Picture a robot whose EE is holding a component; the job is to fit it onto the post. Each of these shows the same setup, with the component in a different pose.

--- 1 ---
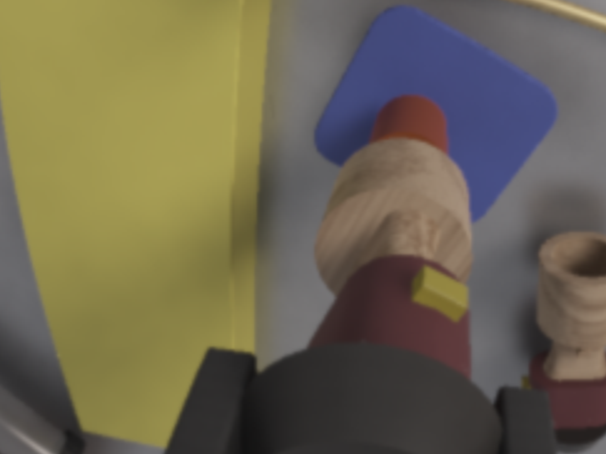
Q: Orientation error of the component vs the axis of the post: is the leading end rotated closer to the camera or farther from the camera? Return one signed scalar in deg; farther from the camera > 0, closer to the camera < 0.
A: 0
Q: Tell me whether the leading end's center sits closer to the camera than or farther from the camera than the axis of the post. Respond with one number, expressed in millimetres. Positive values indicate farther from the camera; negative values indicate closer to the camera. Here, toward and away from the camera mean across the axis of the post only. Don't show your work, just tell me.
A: 0.0
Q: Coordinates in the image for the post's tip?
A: (404, 170)
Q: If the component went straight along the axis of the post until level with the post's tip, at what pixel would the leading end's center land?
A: (404, 170)
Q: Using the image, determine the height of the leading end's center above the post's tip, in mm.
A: 15.0 mm

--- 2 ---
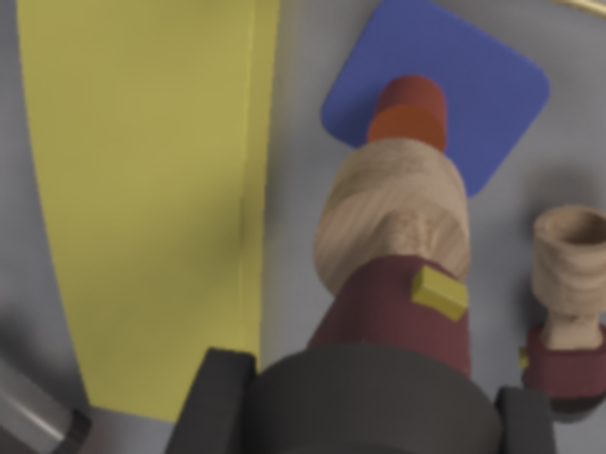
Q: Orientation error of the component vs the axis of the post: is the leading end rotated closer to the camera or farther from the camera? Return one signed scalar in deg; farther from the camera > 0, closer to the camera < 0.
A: 0
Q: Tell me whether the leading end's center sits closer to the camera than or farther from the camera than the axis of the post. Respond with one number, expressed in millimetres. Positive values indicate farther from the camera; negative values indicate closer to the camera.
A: 2.4
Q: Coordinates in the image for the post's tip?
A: (406, 141)
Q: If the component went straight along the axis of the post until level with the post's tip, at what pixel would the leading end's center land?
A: (405, 149)
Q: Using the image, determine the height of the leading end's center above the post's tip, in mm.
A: 28.0 mm

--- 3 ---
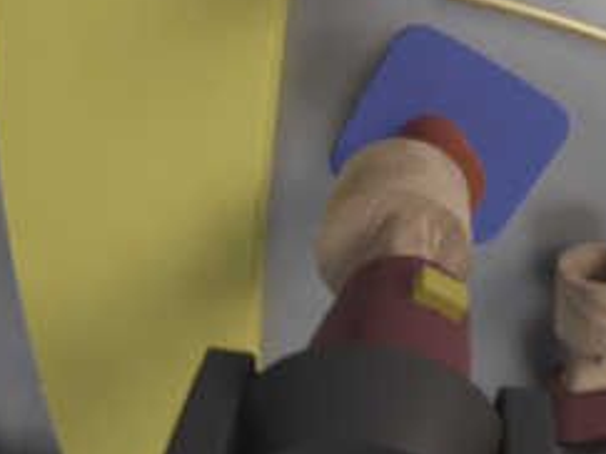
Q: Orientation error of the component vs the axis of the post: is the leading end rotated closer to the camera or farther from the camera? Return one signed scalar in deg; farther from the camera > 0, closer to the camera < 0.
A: -2
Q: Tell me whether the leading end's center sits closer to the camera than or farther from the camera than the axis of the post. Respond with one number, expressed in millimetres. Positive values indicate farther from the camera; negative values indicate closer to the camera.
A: -4.3
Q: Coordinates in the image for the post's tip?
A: (443, 185)
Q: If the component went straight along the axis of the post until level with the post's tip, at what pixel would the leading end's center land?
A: (397, 180)
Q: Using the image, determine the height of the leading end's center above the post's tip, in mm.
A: 11.5 mm
